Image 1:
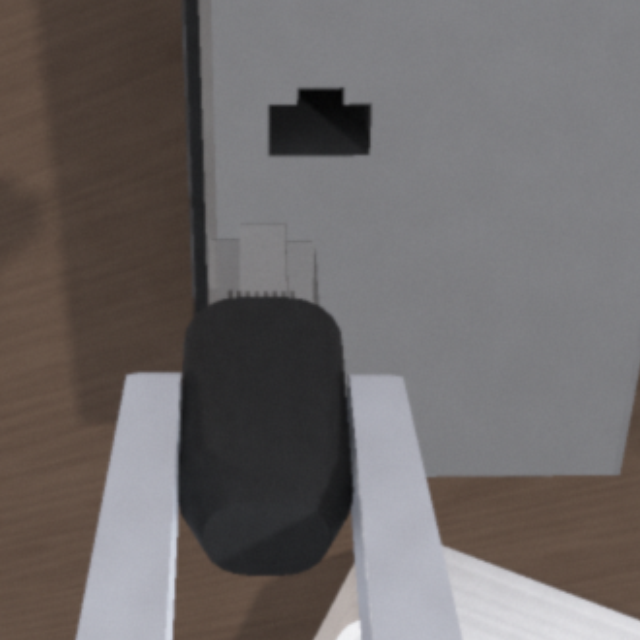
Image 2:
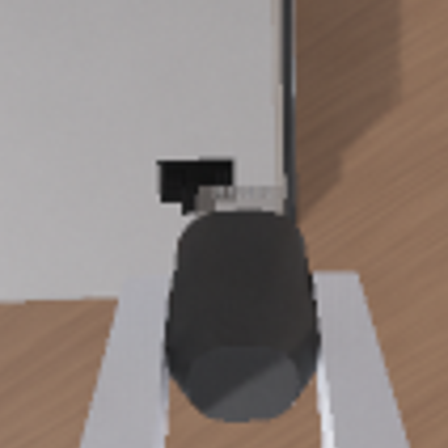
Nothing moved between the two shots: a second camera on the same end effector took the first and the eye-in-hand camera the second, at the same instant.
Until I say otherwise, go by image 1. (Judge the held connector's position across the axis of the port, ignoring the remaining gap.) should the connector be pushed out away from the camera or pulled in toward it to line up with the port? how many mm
pulled in toward the camera, 3.6 mm
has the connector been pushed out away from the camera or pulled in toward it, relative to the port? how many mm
pushed out away from the camera, 3.6 mm
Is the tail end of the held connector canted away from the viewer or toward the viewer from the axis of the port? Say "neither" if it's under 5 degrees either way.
neither
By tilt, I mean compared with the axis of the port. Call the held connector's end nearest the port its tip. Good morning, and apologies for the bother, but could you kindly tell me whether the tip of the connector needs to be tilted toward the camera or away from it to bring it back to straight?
Toward
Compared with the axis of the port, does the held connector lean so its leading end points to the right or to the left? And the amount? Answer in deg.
0 degrees
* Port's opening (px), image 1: [319, 130]
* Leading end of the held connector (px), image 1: [261, 263]
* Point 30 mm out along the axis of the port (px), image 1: [329, 283]
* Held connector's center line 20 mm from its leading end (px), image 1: [263, 374]
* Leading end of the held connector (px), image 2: [241, 206]
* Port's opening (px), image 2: [196, 180]
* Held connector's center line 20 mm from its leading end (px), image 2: [241, 273]
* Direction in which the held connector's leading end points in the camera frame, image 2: [-0.02, -0.44, 0.90]
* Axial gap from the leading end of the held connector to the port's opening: 21.3 mm
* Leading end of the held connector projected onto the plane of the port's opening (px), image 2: [240, 156]
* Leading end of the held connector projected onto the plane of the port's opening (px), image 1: [260, 158]
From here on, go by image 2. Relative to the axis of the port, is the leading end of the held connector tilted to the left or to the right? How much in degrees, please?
0 degrees
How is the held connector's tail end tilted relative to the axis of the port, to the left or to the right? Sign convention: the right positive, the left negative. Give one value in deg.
0
